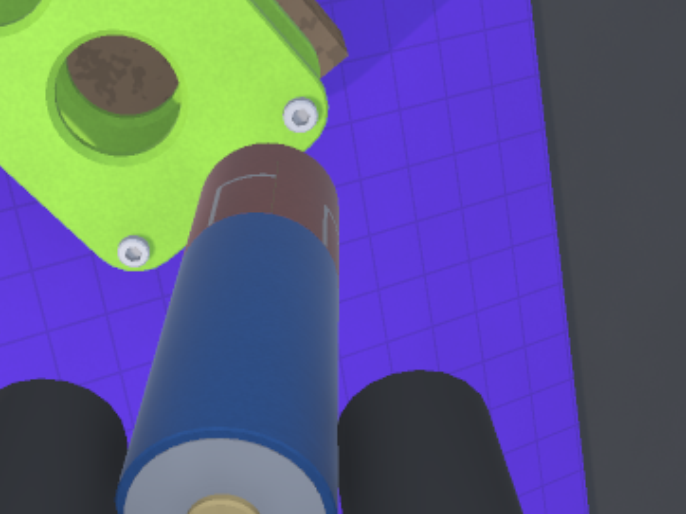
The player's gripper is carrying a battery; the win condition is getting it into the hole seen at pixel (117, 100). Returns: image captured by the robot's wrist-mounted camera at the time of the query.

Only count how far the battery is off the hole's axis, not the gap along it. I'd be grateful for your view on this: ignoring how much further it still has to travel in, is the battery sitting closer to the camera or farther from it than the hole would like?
farther
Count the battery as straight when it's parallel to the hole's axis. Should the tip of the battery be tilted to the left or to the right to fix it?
The tip should be tilted to the left.
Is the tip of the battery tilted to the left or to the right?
The tip is tilted to the right.
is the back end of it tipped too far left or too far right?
left
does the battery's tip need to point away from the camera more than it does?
no
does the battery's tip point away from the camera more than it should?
yes
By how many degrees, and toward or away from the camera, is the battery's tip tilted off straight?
3 degrees, away from the camera.
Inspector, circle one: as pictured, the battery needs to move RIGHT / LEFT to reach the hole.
Left
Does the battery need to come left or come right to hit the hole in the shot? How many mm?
Left, 22.1 mm
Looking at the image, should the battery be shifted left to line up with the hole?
Yes
